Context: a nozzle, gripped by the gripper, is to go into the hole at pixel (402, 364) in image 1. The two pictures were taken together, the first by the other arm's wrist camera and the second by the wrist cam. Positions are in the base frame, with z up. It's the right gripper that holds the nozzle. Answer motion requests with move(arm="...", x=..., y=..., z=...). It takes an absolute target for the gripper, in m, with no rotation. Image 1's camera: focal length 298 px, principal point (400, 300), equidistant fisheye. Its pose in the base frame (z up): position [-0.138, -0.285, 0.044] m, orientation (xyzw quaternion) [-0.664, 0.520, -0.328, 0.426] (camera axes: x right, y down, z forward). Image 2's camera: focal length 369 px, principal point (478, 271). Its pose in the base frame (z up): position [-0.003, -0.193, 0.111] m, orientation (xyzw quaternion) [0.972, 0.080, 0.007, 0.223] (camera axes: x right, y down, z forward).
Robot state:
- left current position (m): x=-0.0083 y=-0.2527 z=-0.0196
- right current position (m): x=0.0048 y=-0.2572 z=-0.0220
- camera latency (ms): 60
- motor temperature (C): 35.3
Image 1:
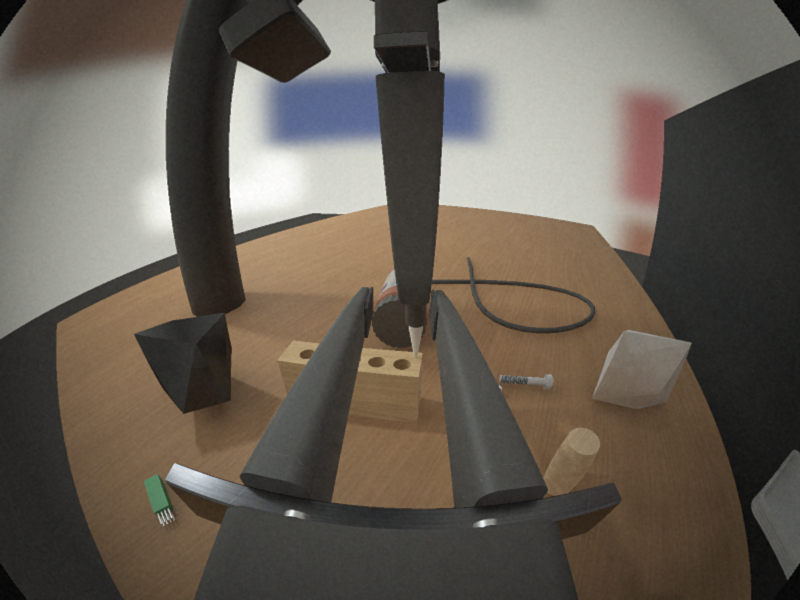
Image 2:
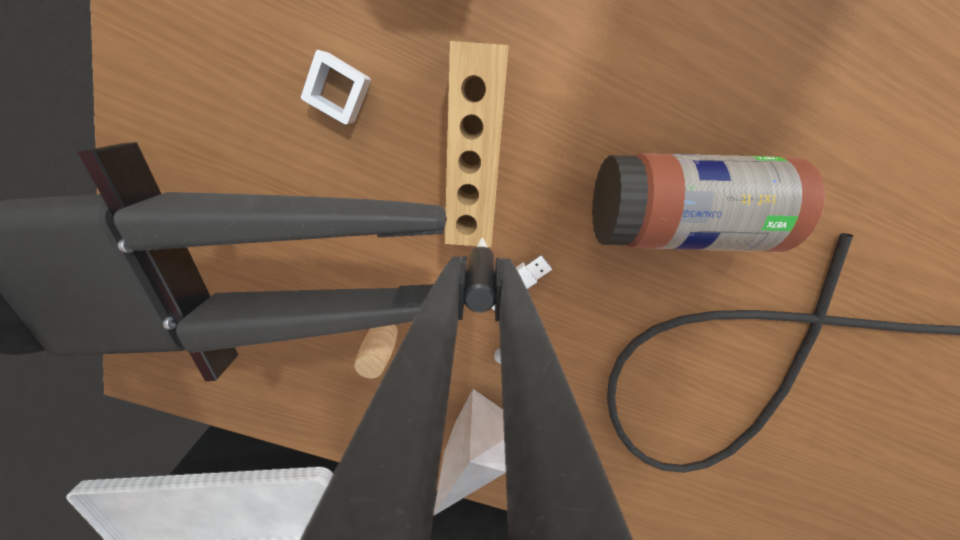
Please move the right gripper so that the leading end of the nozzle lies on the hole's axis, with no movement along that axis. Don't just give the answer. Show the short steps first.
Now at x=0.0048 y=-0.2572 z=-0.0220
Move by x=-0.0088 y=0.0062 z=0.0000
x: 0.0048 - 0.0088 = -0.0040
y: -0.2572 + 0.0062 = -0.2510
z: -0.0220 + 0.0000 = -0.0220
Answer: move(arm="right", x=-0.0040, y=-0.2510, z=-0.0220)
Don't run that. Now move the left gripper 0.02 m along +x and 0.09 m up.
move(arm="left", x=0.0117, y=-0.2527, z=0.0704)
